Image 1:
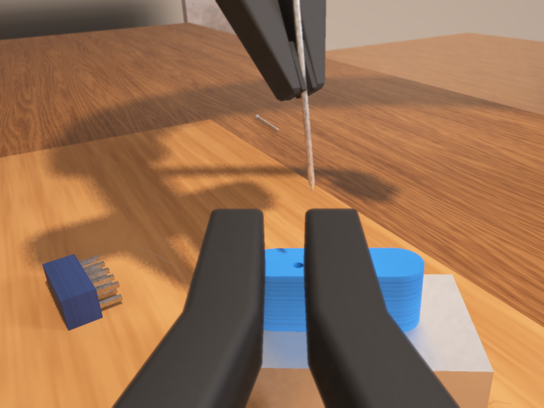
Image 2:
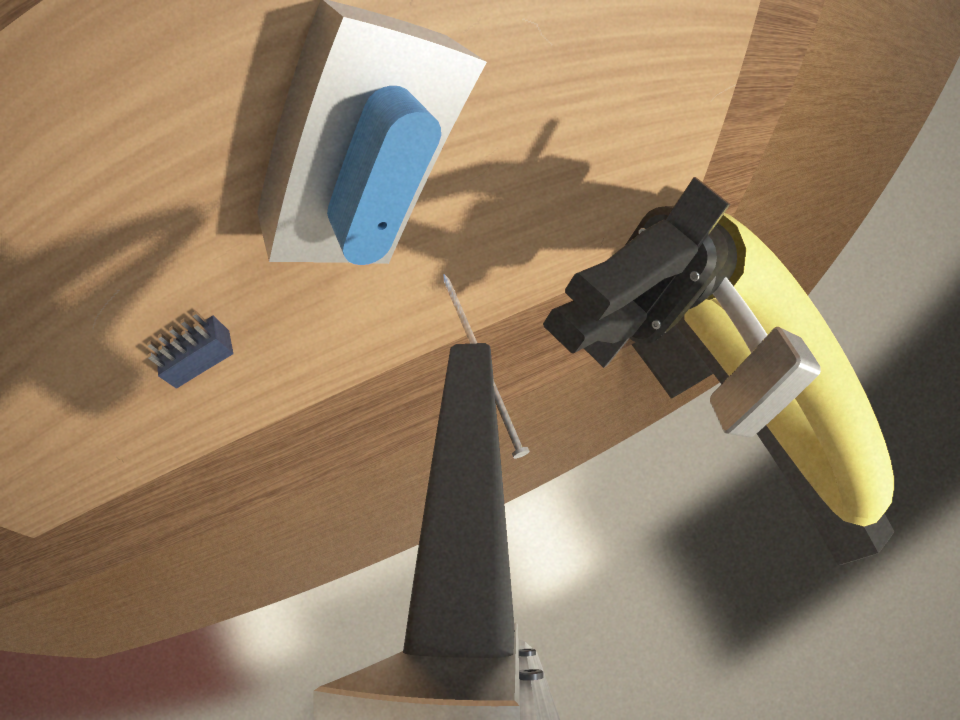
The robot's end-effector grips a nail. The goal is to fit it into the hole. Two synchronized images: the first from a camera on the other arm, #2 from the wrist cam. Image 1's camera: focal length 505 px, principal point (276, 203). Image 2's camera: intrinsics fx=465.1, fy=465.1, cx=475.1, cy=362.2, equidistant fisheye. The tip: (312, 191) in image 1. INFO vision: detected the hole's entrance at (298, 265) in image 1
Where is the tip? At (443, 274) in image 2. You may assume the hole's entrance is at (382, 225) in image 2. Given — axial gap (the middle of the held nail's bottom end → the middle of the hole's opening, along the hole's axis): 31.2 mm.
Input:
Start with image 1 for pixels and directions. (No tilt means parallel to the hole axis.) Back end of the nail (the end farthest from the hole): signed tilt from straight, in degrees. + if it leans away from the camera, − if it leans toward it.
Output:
5°
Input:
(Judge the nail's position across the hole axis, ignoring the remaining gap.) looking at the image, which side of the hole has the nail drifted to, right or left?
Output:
right
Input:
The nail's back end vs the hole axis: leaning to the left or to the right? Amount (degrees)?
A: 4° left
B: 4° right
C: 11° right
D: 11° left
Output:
A
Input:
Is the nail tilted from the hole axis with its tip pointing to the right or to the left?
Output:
right
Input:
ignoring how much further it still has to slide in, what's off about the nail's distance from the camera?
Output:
it's too close
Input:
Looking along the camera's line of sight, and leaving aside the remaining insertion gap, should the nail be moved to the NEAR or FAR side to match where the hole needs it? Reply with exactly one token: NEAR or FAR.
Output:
FAR
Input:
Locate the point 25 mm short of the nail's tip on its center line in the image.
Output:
(305, 109)
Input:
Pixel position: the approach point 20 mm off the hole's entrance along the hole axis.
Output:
(296, 213)
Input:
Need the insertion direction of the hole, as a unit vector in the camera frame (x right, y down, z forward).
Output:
[0.05, 0.90, 0.43]
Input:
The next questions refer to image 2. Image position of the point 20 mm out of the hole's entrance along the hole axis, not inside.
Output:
(402, 263)
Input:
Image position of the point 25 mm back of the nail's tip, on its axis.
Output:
(471, 339)
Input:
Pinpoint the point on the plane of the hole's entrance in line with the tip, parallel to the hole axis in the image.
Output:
(406, 214)
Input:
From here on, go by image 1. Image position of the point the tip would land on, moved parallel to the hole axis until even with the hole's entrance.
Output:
(314, 277)
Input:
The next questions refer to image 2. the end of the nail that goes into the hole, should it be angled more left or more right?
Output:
left
